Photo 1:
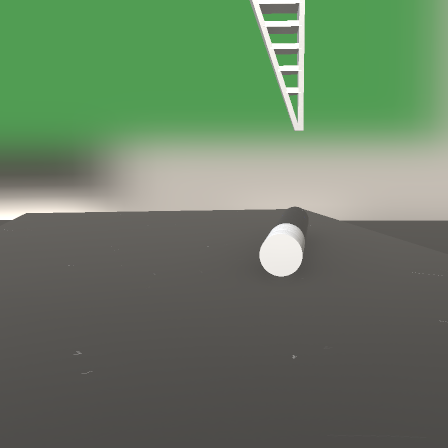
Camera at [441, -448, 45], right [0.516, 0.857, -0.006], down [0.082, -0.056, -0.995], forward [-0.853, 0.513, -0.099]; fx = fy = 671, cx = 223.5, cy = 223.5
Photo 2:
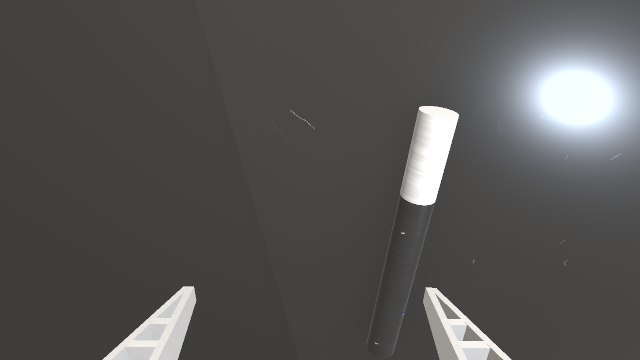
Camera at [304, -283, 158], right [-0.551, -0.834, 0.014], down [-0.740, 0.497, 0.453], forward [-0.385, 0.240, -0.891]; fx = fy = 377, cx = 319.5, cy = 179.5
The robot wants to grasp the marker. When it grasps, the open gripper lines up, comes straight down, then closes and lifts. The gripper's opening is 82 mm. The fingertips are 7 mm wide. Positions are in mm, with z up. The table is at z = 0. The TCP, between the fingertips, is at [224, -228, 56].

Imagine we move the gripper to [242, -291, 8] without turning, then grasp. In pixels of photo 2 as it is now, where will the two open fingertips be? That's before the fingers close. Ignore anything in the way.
[313, 114] and [510, 117]

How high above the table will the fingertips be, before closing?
8 mm

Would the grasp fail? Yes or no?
No

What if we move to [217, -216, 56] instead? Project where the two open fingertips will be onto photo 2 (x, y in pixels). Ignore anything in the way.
[181, 318] and [402, 319]

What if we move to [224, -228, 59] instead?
[192, 299] and [426, 300]
